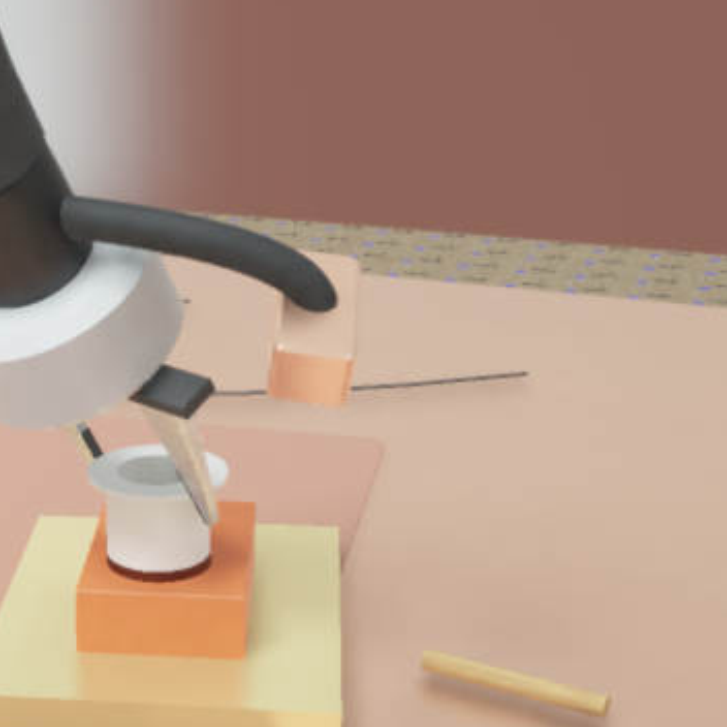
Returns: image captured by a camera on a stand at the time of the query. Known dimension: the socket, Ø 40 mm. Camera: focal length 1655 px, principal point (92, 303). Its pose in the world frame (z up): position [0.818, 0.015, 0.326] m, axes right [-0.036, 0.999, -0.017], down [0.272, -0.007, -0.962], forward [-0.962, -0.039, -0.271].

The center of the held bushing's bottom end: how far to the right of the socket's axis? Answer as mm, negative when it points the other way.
0
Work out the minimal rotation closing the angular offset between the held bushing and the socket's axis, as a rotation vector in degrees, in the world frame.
[0, 0, 0]
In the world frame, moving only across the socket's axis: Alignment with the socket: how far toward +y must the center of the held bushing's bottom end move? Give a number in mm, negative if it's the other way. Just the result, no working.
0
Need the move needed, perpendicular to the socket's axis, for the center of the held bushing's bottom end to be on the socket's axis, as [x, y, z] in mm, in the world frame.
[0.1, 0.3, 0.0]
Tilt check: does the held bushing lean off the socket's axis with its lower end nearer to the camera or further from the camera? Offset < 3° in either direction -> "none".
none
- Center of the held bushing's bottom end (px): (158, 549)
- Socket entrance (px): (159, 559)
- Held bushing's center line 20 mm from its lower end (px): (157, 500)
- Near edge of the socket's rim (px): (159, 582)
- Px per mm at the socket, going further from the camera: 1.1
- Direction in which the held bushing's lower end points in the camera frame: [0.02, 0.96, 0.27]
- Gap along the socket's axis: 4 mm
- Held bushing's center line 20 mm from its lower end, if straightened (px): (158, 500)
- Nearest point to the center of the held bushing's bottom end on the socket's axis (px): (159, 549)
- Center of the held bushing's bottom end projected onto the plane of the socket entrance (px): (158, 559)
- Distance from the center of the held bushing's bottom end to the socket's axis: 0 mm
